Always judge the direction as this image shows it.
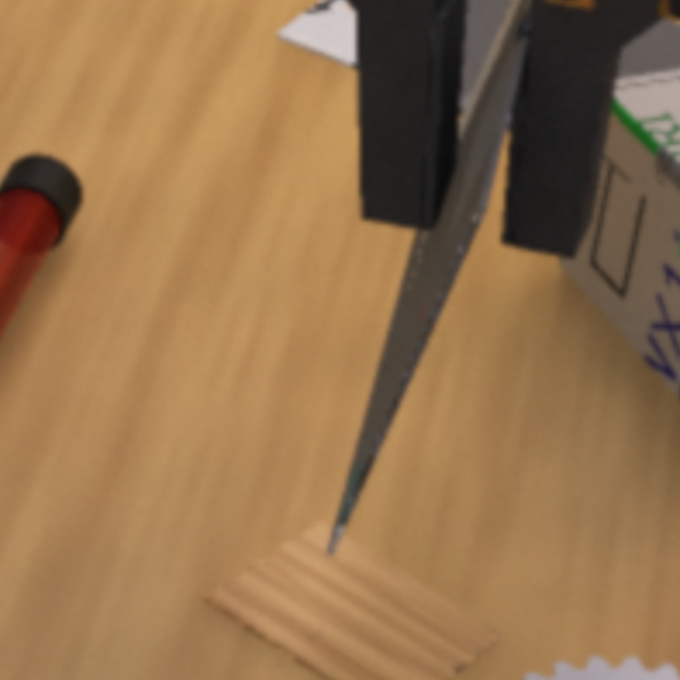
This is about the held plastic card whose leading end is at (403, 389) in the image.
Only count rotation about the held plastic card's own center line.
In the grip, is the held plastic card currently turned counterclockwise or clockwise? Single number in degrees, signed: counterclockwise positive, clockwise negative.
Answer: -17
